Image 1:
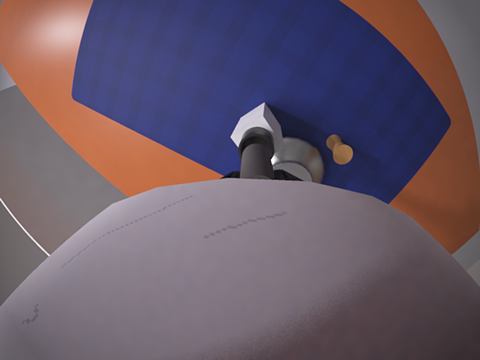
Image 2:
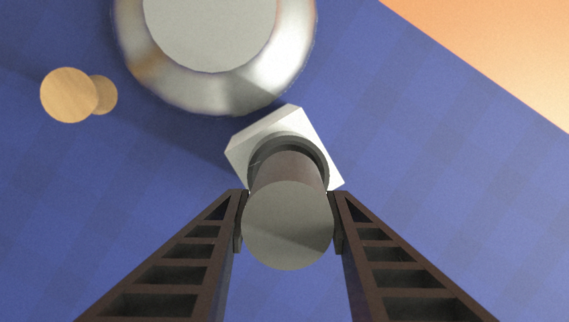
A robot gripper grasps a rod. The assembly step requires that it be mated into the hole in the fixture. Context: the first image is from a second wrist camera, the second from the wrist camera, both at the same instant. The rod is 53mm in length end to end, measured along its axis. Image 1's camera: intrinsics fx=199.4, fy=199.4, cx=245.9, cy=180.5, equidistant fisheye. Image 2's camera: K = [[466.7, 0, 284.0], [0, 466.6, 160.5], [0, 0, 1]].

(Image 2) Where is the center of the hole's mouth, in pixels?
(288, 176)
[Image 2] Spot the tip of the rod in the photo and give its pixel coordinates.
(288, 182)
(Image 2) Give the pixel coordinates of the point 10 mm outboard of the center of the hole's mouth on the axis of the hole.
(290, 181)
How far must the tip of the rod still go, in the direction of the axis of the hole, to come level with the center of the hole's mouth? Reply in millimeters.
12.8 mm
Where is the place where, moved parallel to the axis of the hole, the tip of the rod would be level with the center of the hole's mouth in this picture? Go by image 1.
(257, 150)
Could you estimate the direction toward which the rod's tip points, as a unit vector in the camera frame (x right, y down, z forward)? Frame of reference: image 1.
[0.03, -0.51, 0.86]
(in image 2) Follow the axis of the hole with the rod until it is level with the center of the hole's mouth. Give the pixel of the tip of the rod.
(286, 176)
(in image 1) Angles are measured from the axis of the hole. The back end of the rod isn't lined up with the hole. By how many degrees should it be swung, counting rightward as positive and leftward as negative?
-4°
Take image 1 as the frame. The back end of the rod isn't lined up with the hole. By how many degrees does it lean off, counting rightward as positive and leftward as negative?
+4°
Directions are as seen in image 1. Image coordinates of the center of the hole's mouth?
(256, 150)
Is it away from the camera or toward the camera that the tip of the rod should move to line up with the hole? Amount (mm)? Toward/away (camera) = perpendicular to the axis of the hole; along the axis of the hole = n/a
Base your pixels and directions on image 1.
Away, 0.2 mm
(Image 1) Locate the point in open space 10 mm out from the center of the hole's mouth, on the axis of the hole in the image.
(255, 155)
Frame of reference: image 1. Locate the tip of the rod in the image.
(256, 156)
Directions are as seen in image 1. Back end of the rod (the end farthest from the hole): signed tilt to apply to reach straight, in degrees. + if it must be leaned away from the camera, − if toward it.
2°
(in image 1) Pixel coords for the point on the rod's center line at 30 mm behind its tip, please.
(257, 174)
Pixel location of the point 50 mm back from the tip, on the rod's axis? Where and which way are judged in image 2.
(287, 222)
